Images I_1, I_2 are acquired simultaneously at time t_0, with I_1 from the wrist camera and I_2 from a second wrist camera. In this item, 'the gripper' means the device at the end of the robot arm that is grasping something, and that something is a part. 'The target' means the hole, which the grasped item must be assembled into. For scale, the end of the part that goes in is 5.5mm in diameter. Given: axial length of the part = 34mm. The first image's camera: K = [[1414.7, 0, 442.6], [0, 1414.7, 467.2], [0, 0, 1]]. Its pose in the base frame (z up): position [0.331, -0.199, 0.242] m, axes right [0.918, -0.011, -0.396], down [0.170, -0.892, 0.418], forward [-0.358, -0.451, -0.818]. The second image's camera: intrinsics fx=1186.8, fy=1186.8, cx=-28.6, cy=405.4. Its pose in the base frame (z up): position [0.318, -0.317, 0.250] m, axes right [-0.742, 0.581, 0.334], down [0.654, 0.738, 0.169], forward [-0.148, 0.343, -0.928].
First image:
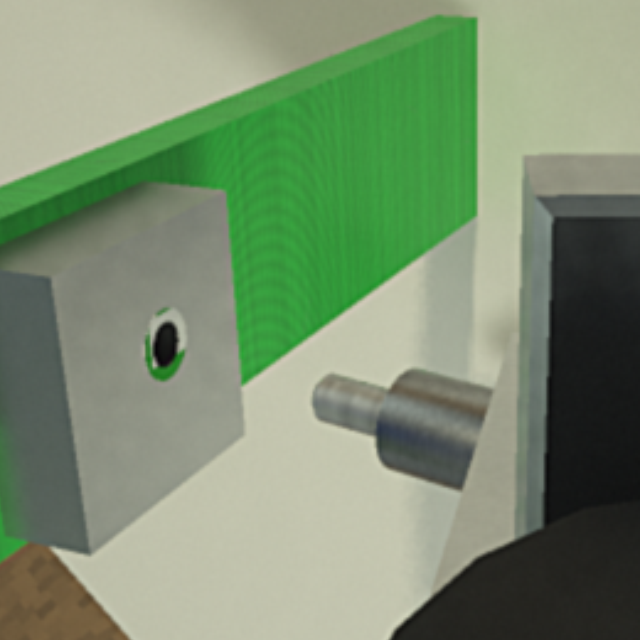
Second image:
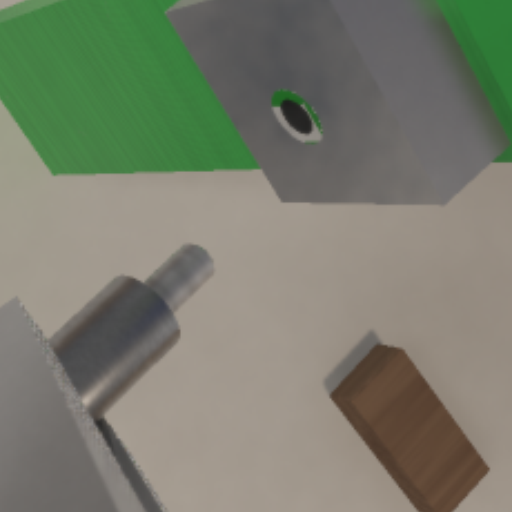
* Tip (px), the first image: (321, 395)
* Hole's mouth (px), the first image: (165, 344)
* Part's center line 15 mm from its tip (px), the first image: (437, 428)
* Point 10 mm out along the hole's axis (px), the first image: (235, 356)
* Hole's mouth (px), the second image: (296, 116)
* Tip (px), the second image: (201, 256)
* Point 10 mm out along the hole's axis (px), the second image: (245, 161)
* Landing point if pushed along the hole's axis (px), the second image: (350, 124)
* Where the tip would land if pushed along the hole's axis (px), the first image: (114, 360)
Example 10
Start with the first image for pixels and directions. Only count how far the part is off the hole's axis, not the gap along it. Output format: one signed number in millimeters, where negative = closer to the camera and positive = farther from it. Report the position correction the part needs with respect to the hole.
10.2
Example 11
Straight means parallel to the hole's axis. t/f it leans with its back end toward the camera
true
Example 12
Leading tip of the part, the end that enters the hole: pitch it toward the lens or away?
Toward the lens
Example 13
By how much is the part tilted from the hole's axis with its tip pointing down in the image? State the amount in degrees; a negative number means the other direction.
-5
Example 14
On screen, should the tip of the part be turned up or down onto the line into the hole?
down
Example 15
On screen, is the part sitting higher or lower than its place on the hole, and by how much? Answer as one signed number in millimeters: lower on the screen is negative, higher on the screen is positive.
-2.9 mm
